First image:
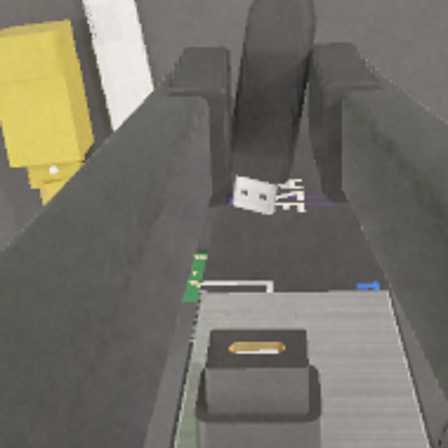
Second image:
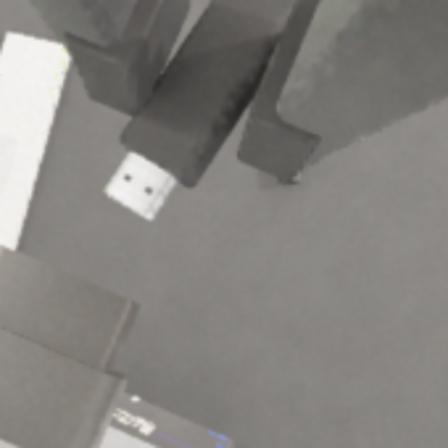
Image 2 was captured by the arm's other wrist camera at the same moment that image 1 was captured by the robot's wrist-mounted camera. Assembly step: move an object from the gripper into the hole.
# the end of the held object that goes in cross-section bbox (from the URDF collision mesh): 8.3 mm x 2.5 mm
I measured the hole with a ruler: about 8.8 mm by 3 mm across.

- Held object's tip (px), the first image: (252, 208)
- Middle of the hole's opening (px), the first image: (257, 347)
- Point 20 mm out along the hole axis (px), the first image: (253, 232)
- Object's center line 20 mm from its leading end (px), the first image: (268, 108)
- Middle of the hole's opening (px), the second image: (72, 275)
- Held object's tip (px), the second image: (127, 206)
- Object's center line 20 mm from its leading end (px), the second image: (205, 89)
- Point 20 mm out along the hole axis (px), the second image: (143, 114)
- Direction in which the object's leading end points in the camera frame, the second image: [-0.55, 0.82, -0.15]
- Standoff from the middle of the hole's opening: 11.9 mm
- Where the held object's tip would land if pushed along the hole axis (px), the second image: (92, 286)
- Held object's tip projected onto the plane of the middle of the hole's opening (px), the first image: (254, 265)
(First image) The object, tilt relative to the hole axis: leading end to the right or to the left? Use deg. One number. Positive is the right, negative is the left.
-10
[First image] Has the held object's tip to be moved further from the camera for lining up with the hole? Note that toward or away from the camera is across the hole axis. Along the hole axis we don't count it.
No
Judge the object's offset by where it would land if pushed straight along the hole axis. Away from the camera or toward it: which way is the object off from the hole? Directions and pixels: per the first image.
away
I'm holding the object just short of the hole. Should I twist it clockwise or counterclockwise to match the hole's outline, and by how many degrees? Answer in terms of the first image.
Counterclockwise, 13 degrees.
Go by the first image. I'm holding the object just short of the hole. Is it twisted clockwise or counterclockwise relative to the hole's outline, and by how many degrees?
Clockwise, 13 degrees.
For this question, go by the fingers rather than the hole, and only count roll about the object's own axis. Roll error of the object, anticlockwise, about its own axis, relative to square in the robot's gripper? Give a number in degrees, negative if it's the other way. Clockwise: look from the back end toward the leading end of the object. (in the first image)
-16
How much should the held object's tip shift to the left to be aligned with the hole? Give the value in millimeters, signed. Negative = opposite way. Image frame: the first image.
0.0
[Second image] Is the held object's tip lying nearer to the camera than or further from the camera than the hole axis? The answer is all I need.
Further
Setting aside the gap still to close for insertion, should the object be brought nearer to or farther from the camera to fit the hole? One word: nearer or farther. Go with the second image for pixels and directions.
nearer
